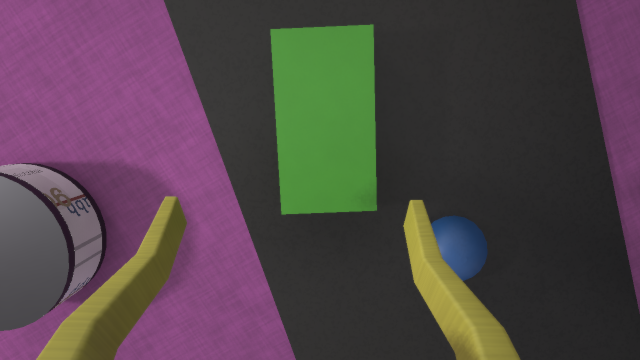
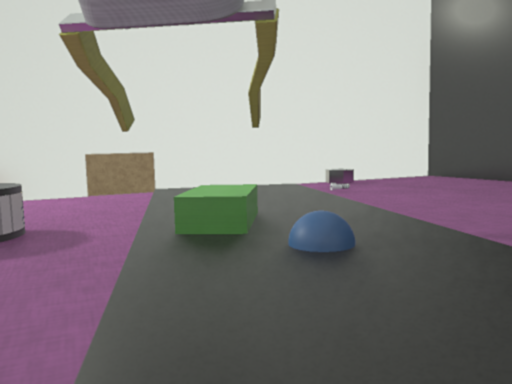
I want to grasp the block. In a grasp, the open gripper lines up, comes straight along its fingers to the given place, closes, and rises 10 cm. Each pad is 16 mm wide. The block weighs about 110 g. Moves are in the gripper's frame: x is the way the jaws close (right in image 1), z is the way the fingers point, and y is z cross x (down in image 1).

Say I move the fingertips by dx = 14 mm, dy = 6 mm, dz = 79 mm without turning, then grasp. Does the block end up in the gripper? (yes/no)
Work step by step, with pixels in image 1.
Open fingertips: [249, 109] and [408, 111]
Their height above the table: 7 mm
Way in: clear.
The fingers overlap it by 28 mm from their tips.
Width at the pads: 50 mm
Once gripped, the pads press on it head-on.
Weight: about 110 g
Center of mass: [325, 122]
The pads can hold that.
Answer: yes
